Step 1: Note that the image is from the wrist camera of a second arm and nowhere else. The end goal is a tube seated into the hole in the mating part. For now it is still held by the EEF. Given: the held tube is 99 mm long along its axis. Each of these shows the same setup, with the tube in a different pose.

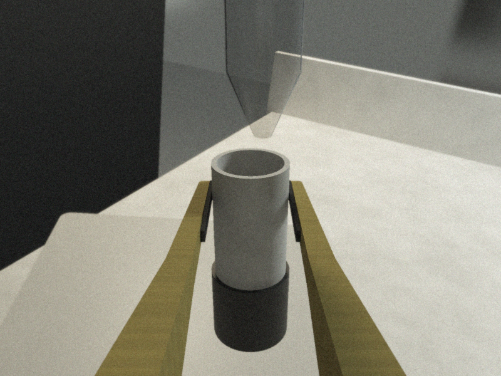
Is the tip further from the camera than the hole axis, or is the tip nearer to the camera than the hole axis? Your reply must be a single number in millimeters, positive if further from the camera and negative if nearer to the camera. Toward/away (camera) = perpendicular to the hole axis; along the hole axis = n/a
-5.8

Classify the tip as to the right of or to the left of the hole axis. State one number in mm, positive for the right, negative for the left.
4.1

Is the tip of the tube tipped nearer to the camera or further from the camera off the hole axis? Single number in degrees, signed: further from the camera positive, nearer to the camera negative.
0.0

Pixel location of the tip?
(262, 135)

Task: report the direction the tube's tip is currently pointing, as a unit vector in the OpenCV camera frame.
[0.00, 0.90, 0.44]

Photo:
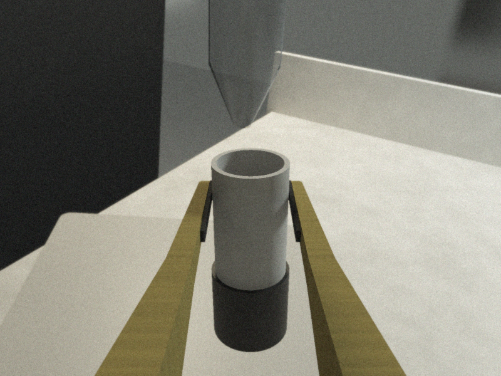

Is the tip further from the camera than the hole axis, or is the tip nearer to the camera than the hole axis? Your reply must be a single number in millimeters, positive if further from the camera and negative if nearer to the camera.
2.3

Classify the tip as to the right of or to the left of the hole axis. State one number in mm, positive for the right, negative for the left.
-2.8

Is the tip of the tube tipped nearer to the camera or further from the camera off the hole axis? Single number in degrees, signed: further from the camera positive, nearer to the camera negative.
3.7

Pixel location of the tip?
(242, 125)

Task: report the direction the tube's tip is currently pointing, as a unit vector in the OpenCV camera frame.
[-0.05, 0.87, 0.49]
